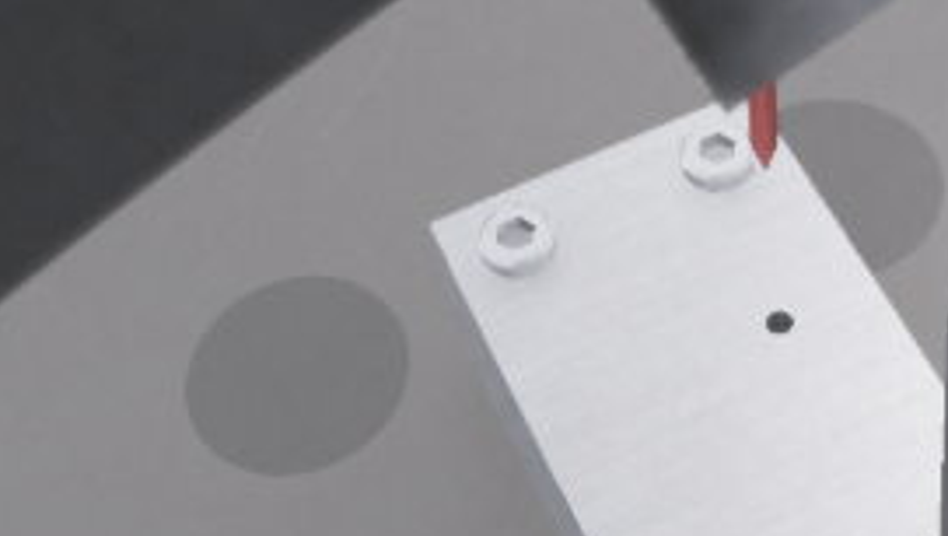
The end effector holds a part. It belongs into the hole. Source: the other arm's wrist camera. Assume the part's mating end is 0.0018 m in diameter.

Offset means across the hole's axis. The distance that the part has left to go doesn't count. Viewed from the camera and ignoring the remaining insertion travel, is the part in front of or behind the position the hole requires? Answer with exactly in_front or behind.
in_front

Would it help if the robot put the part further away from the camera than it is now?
Yes
